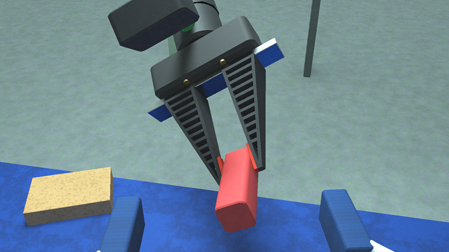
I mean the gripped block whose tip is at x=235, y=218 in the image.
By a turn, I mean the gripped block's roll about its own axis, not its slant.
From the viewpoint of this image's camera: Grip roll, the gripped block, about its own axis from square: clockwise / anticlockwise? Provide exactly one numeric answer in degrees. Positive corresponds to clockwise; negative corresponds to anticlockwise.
+5
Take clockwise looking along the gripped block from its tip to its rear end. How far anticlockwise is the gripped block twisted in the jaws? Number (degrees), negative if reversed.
-5
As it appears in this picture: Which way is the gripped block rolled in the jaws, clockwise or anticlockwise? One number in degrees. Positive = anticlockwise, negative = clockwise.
-5
